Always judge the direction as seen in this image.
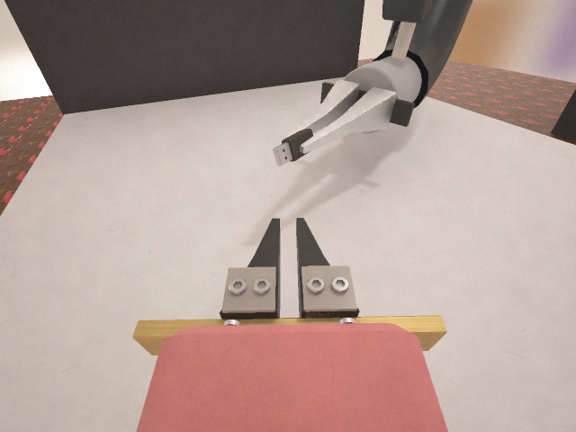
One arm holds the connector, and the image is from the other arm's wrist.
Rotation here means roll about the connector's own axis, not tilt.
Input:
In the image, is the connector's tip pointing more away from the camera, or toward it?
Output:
toward
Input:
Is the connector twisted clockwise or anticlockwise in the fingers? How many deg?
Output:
anticlockwise, 22 degrees
